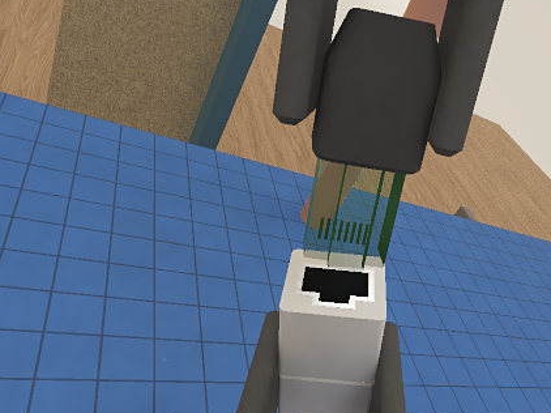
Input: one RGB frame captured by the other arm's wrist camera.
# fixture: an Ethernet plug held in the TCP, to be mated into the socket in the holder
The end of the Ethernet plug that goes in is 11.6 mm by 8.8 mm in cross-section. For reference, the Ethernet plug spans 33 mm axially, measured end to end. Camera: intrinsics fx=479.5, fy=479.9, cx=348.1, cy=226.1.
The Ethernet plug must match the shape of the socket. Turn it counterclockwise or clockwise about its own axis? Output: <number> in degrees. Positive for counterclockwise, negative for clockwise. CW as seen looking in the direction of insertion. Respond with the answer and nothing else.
-5
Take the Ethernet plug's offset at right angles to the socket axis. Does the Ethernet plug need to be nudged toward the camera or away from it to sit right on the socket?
Away from it
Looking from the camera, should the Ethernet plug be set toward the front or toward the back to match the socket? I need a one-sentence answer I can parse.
It should be set toward the back.
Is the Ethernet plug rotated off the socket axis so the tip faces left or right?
left
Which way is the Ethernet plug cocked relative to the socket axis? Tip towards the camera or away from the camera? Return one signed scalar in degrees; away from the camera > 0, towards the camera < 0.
-13
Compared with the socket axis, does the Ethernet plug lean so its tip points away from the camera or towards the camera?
towards
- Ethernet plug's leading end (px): [342, 253]
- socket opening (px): [335, 281]
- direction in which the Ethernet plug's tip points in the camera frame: [-0.19, 0.92, 0.35]
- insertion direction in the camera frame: [-0.09, 0.83, 0.55]
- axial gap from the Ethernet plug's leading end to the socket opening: 13.8 mm
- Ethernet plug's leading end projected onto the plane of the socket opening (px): [335, 320]
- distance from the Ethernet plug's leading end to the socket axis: 9.9 mm
